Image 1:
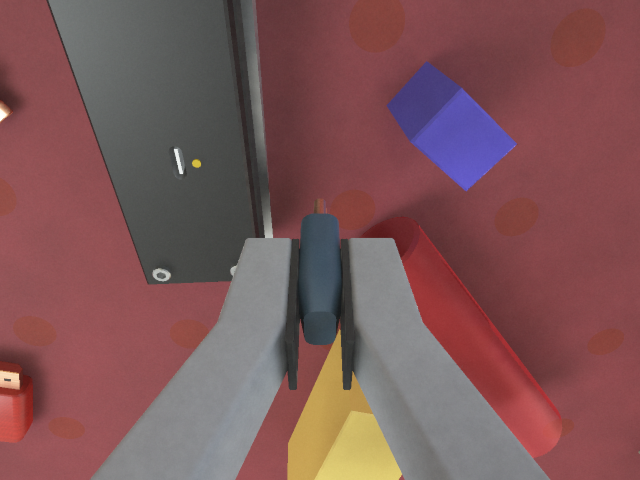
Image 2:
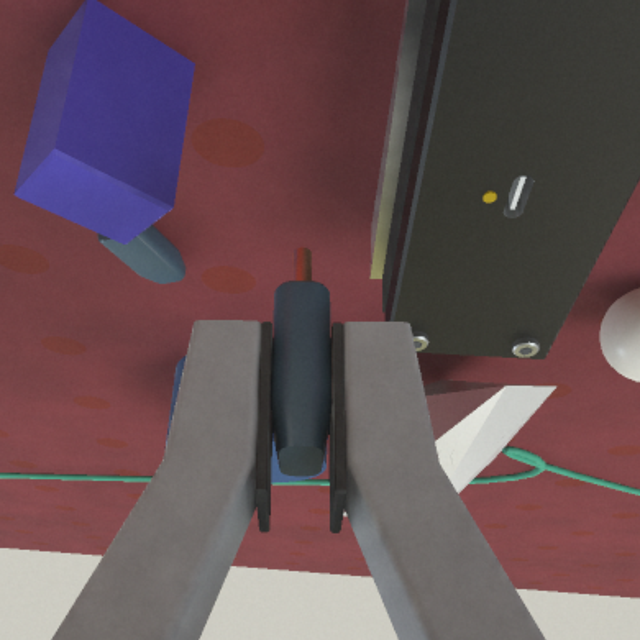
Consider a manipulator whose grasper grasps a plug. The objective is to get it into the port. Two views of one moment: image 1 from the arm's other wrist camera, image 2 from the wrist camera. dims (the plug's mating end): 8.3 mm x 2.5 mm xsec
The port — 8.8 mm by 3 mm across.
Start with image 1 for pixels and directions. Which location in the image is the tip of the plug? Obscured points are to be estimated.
x=319, y=214

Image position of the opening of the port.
x=177, y=163

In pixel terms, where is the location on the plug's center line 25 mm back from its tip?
x=319, y=306

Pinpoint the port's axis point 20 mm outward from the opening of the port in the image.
x=160, y=217

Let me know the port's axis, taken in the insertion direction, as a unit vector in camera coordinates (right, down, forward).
[-0.06, -0.66, 0.75]

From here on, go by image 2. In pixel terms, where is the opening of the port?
x=518, y=197

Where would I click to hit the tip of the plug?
x=302, y=266

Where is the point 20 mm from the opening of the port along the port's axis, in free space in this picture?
x=530, y=302

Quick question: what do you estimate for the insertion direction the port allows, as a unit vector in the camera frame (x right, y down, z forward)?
[0.07, -0.86, 0.51]

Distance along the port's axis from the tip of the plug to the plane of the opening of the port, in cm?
1.77 cm

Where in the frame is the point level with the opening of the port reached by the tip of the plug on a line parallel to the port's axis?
x=309, y=174

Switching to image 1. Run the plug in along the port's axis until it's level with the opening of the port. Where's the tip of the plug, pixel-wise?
x=315, y=168
